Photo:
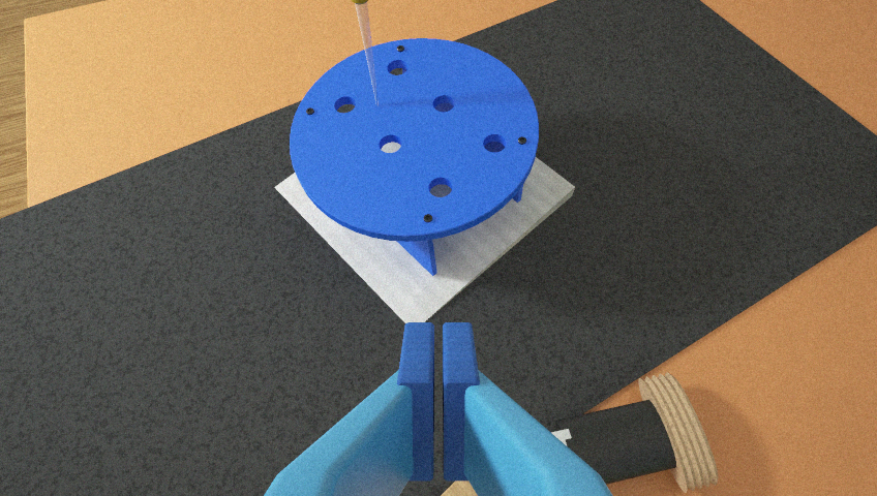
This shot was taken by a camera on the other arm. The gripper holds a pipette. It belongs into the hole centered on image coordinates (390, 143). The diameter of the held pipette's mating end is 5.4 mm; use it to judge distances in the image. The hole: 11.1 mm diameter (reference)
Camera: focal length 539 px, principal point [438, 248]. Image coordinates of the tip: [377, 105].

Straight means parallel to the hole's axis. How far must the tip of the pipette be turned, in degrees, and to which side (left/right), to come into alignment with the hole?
3 degrees, right
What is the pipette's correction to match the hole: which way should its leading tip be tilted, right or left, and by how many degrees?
Right, 3 degrees
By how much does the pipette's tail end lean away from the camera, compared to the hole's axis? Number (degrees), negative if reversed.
11
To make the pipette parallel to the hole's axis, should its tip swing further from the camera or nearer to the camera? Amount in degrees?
further, 11°
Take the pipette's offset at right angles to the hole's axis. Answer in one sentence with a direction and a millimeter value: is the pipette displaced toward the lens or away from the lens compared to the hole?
It is displaced 25.8 mm away from the lens.
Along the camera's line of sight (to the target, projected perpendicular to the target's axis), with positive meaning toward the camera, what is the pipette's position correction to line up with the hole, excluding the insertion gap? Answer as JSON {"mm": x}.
{"mm": 25.8}
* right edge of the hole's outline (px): [401, 141]
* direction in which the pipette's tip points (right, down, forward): [0.05, 0.63, 0.78]
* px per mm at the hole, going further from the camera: 1.6
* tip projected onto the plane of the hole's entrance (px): [377, 105]
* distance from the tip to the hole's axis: 25.9 mm
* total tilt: 11°
